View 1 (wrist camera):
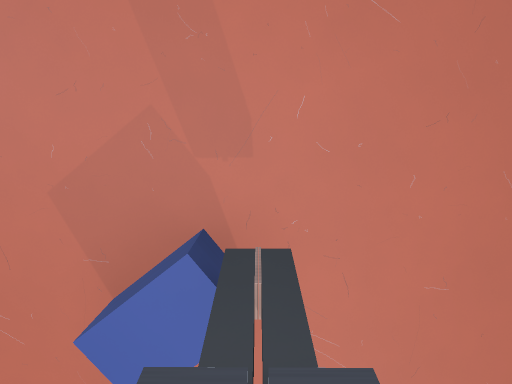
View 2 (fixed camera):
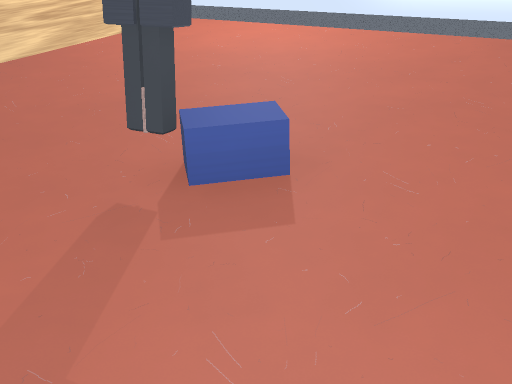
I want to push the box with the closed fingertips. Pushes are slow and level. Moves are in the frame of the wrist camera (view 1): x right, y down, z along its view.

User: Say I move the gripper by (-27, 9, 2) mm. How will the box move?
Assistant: It slides, and turns counterclockwise by about 15° (seen from above).

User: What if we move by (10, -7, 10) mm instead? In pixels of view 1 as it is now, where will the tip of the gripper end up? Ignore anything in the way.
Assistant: (280, 242)

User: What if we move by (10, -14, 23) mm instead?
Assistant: (277, 222)

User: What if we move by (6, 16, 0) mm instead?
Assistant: (273, 299)

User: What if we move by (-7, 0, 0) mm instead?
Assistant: (240, 262)

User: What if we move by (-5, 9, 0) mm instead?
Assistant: (246, 283)

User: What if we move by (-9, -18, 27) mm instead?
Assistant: (239, 214)

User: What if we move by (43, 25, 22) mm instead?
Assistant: (345, 302)
